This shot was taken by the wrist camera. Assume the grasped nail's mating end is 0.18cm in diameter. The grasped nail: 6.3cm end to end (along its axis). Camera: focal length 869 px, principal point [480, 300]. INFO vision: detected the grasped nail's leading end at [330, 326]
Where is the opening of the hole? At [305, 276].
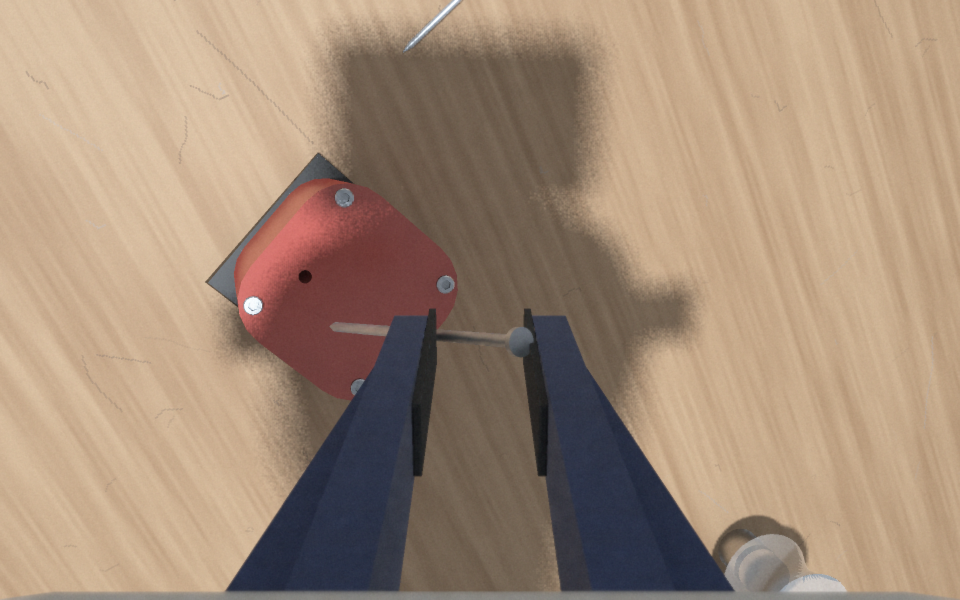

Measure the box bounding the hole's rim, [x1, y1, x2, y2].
[298, 270, 311, 283]
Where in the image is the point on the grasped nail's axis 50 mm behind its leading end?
[469, 337]
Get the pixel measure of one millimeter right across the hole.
4.8
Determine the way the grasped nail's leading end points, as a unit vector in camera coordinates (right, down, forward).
[-0.55, -0.01, 0.83]
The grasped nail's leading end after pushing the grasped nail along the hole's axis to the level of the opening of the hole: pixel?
[319, 309]
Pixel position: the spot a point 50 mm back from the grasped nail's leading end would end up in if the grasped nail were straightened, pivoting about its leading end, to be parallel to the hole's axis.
[374, 393]
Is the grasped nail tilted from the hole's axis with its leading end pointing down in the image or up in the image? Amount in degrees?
Down, 7°
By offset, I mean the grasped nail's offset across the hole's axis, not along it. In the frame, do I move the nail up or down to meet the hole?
up
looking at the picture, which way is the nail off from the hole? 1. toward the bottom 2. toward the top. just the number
1
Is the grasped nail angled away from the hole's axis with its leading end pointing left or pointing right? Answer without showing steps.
Left
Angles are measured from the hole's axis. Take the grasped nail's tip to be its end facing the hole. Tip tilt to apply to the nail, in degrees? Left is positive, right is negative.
-17°
